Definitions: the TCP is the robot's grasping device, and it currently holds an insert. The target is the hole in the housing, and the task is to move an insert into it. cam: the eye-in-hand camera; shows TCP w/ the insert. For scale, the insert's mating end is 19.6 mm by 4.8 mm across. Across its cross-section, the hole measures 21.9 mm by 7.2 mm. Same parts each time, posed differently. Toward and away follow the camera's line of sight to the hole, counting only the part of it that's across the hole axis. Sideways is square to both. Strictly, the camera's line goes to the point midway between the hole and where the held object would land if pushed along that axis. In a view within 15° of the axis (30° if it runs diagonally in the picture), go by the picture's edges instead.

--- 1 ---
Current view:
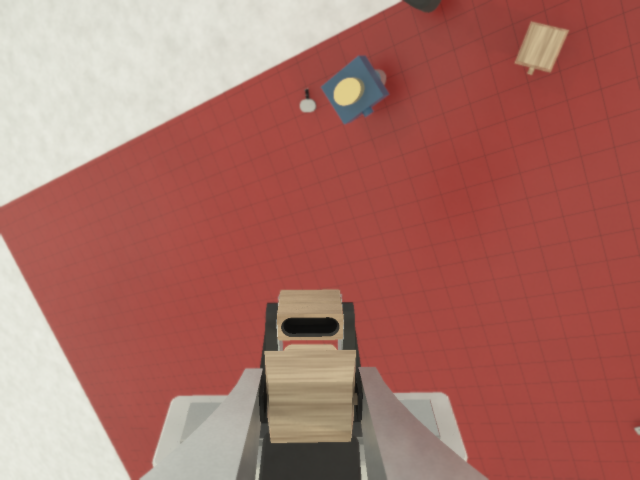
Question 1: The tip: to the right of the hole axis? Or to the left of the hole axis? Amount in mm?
0 mm
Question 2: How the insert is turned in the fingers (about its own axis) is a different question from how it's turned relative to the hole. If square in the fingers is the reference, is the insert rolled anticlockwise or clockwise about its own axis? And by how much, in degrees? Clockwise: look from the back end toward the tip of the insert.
0°
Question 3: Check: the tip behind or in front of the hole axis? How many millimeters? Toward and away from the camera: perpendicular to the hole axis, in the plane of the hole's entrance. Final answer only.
0 mm
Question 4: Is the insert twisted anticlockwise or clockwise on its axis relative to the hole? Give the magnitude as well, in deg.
0°
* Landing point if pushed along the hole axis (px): [310, 327]

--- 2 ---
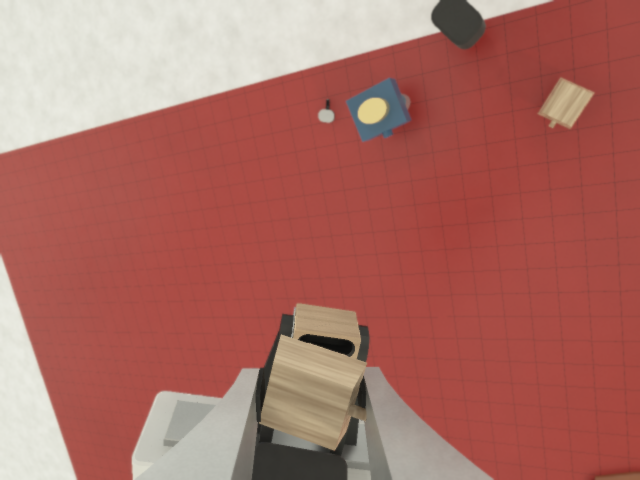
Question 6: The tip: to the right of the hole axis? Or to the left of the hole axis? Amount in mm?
0 mm
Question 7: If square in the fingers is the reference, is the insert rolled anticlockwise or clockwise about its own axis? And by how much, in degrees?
14° clockwise
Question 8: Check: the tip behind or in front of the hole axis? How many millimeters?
4 mm in front
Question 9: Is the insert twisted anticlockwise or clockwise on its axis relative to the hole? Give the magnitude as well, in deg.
3° clockwise
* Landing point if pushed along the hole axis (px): [324, 337]

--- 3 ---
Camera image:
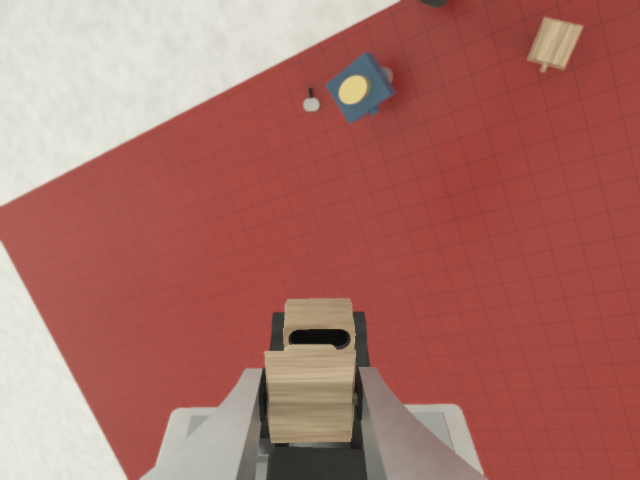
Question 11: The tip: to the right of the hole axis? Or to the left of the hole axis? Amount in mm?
4 mm left
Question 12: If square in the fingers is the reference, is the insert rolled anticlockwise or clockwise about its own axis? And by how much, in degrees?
0°
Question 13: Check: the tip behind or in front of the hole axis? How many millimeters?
2 mm behind
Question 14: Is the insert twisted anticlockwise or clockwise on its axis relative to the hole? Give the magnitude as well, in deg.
0°
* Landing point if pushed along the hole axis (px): [310, 343]

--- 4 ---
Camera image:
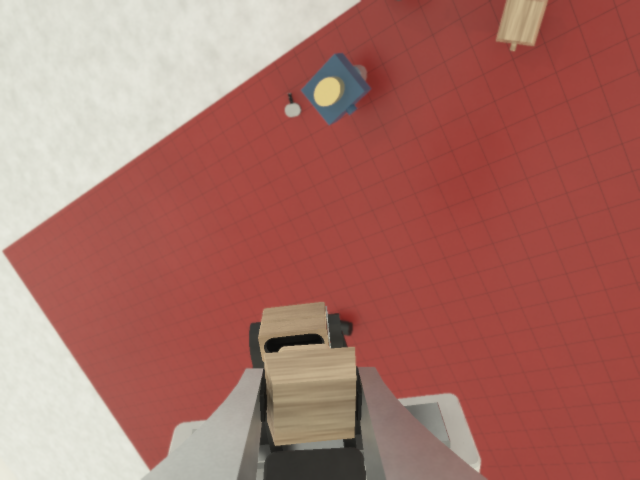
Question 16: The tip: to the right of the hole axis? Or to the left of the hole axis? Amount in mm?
4 mm right
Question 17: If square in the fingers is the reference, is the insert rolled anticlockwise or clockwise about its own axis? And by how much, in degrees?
0°
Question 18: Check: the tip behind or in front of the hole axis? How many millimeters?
3 mm in front
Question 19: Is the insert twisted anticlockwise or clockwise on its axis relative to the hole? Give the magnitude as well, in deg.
7° clockwise
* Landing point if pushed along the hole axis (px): [304, 339]

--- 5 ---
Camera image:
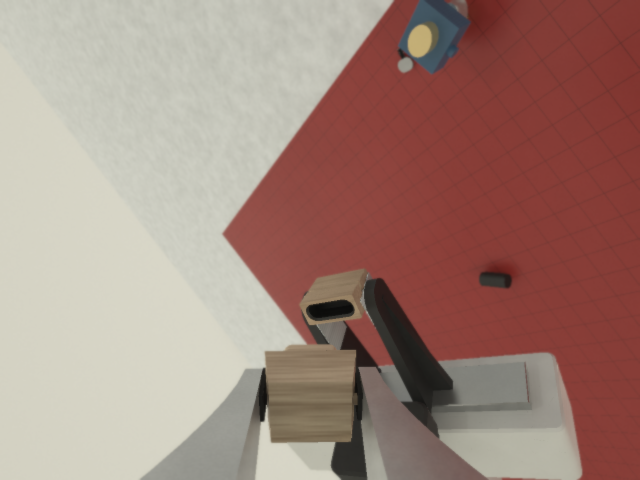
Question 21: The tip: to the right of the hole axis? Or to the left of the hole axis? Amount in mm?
1 mm right
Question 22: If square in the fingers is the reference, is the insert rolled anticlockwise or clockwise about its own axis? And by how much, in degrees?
0°
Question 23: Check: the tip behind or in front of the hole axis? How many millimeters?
6 mm in front
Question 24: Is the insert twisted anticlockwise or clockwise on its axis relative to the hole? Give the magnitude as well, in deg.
23° clockwise
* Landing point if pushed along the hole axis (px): [336, 302]

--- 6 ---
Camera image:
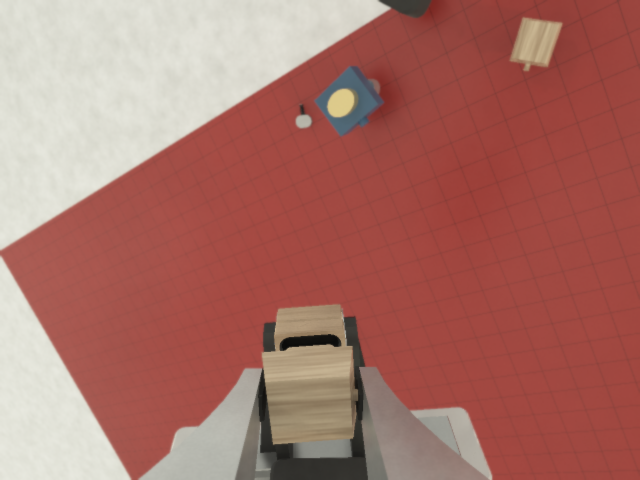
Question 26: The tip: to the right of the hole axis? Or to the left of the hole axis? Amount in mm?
0 mm
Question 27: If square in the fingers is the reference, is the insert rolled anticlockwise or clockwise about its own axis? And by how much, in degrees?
4° anticlockwise
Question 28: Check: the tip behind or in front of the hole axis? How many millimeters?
0 mm
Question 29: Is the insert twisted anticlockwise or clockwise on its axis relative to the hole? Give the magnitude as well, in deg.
0°
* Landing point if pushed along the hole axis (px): [310, 345]

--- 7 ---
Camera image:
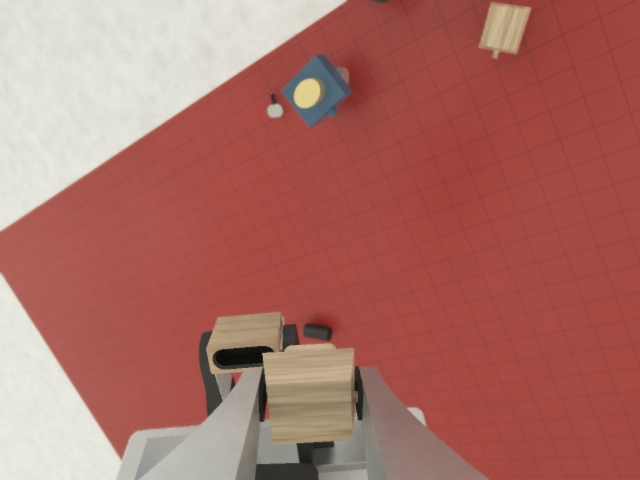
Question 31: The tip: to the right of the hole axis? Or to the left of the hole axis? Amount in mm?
24 mm right
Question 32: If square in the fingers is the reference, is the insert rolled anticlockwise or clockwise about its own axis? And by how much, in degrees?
3° anticlockwise
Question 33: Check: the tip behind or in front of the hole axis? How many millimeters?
6 mm in front
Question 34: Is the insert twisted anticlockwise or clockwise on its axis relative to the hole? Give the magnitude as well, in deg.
2° clockwise
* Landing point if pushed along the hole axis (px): [310, 349]

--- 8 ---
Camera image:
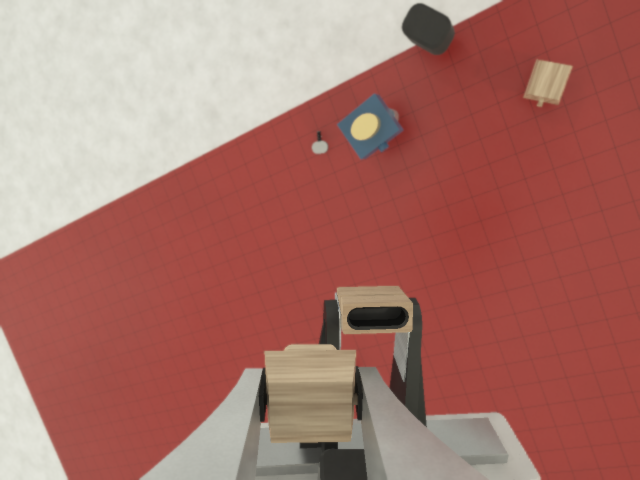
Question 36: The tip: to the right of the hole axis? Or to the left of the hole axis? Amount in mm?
28 mm left
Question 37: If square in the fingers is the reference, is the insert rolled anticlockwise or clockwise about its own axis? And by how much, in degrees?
0°
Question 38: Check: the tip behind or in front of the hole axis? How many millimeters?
3 mm behind
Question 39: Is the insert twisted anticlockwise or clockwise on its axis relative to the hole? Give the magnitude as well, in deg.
0°
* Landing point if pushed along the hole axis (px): [310, 346]
